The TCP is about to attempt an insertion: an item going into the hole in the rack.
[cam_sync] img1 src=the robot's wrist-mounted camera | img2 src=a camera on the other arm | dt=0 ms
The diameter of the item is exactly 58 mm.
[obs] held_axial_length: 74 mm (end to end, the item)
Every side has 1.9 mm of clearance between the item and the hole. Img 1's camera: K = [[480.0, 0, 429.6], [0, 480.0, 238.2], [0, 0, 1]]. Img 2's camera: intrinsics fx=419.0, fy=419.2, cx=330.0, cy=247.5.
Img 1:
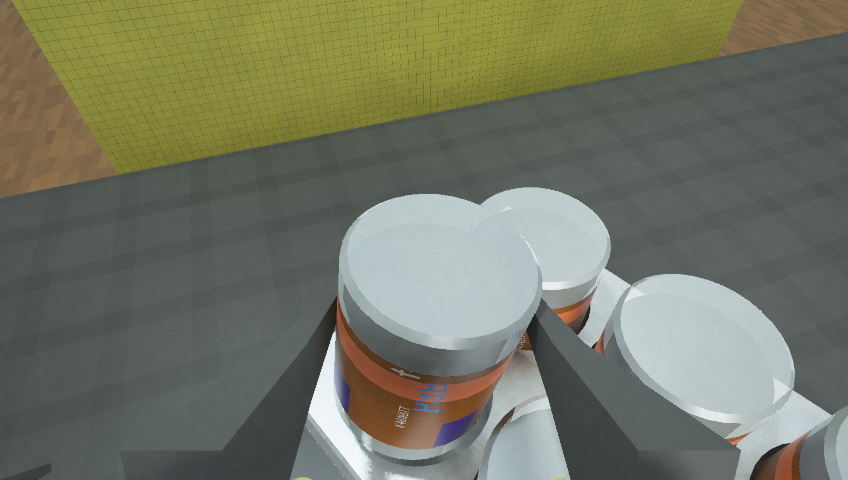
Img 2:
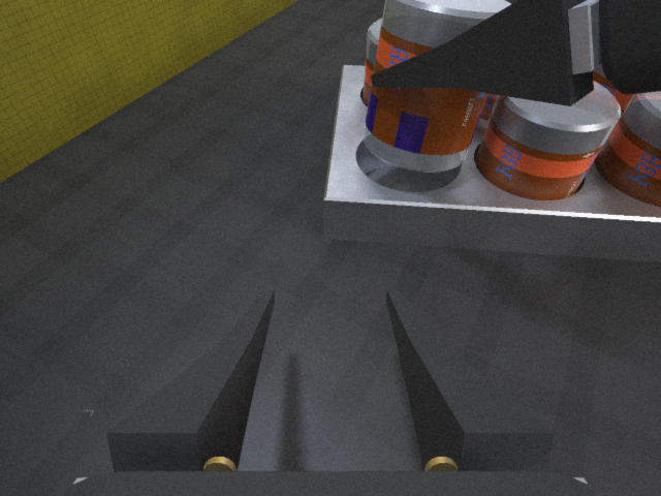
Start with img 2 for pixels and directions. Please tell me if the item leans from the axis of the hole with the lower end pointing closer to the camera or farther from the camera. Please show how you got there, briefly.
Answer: If it were straight, the item would be seen about 55° from end-on
It's seen about 64° from end-on
Its upper end leans 64 - 55 = 9° farther from the camera, so its lower end points closer to the camera
Final answer: Closer
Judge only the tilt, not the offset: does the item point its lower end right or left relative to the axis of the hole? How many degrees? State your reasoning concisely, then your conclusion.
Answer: Lower end at [413, 146]
50 mm back along its center line: [437, 52]
If it were straight, that would be at [430, 58]
The difference has a component of 6.6 px right
At about 2.13 px/mm, that's 6.6 / 2.13 = 3.1 mm
Its upper end leans asin(3.1 / 50) = 4° that way, so its lower end points left
Final answer: Left, 4°
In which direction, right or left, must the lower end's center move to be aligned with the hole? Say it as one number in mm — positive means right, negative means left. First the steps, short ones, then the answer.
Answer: Lower end at [413, 146], hole at [408, 157]
Gap along the axis ≈ 11.0 mm
Pushed straight in, it lands at [410, 162]
Its miss has a component of 3.1 px right
Scale that way ≈ 1.73 px/mm
Offset = 3.1 / 1.73 = 1.8 mm
Final answer: -1.8
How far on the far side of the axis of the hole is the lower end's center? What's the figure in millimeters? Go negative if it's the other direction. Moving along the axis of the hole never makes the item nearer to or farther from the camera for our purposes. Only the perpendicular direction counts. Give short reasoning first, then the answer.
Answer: Img 2: lower end at [413, 146], hole at [408, 157]
Img 1: lower end at [409, 384], hole at [417, 387]
Let g be the gap along the axis, d the offset away from img 2's camera, and s the offset to the right in img 2
s ≈ 1.8 mm
In img 2 it looks 5.9 mm out along the axis: 0.81 g + 0.59 d = 5.9
In img 1 it looks -3.2 mm across the axis (right is positive): 0.85 d + 0.53 s = -3.2
Solving: g = 10.8 mm, d = -4.9 mm
Final answer: -4.9
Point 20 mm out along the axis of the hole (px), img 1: [416, 363]
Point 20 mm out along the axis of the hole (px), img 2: [413, 127]
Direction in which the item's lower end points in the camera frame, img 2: [-0.10, 0.75, 0.66]
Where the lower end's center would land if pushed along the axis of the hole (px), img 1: [410, 397]
